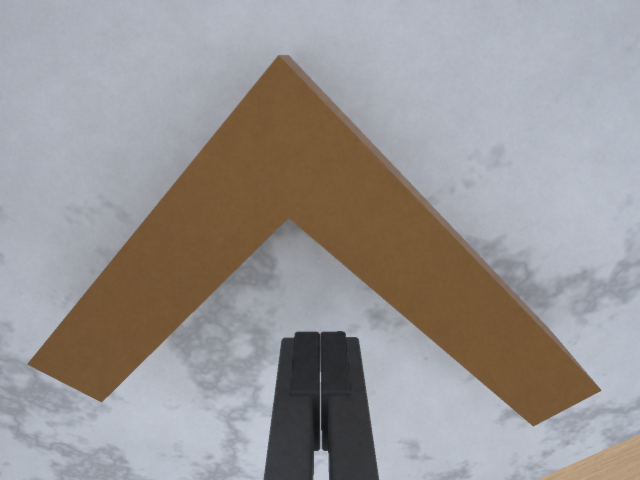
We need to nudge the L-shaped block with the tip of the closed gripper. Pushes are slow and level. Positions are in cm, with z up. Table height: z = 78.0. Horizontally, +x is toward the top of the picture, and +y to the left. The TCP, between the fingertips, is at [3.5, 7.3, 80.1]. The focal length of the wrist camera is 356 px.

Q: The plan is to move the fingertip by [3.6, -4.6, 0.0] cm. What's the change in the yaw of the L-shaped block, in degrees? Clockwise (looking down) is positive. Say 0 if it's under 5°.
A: -18

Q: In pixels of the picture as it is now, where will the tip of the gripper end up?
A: [480, 268]
